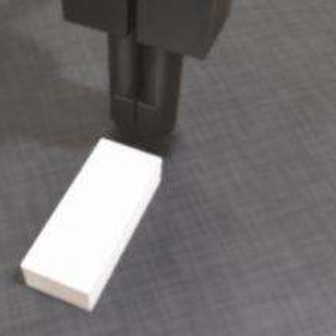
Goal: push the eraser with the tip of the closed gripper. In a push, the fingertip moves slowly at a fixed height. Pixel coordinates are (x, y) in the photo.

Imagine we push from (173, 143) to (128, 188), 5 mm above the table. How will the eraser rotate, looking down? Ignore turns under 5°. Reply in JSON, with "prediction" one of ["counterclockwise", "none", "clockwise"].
{"prediction": "none"}
